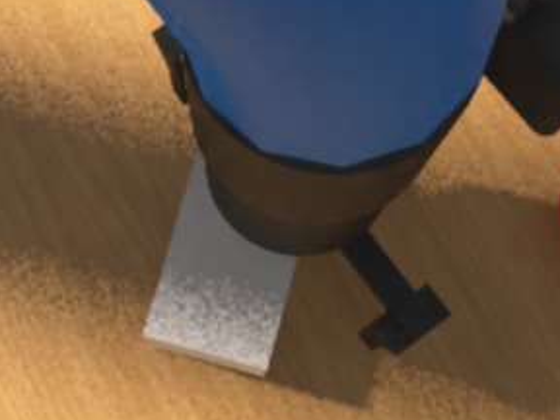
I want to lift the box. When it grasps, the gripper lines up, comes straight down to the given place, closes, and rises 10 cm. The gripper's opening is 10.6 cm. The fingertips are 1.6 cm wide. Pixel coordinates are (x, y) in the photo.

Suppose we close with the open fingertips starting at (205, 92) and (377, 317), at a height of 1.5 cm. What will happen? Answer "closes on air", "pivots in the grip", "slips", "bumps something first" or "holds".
slips
